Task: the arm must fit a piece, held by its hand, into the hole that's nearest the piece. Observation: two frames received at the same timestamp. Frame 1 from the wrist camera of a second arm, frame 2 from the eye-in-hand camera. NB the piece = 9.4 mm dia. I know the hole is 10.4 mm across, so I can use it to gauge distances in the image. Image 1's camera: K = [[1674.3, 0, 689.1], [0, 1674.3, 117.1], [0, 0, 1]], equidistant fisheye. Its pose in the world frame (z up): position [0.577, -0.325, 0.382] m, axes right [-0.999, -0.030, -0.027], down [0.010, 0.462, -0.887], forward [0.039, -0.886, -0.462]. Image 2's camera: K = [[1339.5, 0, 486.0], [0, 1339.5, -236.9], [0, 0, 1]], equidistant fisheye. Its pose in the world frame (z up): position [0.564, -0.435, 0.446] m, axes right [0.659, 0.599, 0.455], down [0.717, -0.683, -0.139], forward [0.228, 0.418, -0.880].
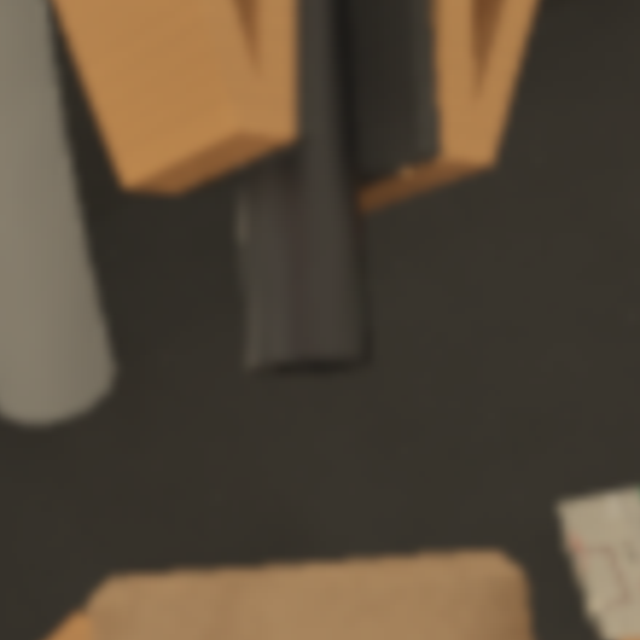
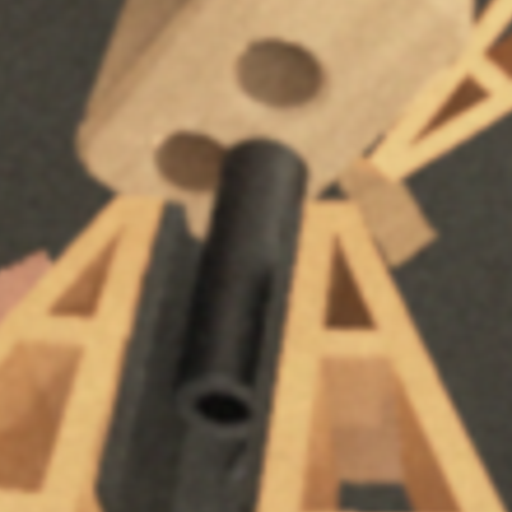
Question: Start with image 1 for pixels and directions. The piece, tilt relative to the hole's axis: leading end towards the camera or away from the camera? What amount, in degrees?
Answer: 0 degrees
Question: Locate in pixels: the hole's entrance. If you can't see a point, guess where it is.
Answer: (332, 569)
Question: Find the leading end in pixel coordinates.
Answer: (310, 367)
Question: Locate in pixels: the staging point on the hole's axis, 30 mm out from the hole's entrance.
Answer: (303, 171)
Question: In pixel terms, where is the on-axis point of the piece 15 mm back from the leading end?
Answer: (297, 171)
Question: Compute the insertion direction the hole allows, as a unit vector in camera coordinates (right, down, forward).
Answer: [0.11, 0.96, -0.26]
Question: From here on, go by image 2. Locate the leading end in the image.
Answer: (264, 170)
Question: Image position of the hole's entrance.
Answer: (277, 80)
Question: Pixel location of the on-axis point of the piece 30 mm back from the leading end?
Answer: (225, 394)
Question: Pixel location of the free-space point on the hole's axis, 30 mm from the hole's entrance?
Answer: (241, 273)
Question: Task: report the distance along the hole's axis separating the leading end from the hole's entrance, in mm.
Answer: 15 mm
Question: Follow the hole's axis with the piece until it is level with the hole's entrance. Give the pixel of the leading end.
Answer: (281, 80)
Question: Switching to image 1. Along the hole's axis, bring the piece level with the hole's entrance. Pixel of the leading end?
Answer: (327, 569)
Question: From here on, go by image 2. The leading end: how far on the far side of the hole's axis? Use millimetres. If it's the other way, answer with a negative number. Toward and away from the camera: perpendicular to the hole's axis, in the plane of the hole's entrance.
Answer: 0
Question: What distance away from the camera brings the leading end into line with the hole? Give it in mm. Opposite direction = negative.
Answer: 0
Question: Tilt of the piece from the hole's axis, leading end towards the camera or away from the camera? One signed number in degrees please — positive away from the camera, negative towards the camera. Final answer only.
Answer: 0
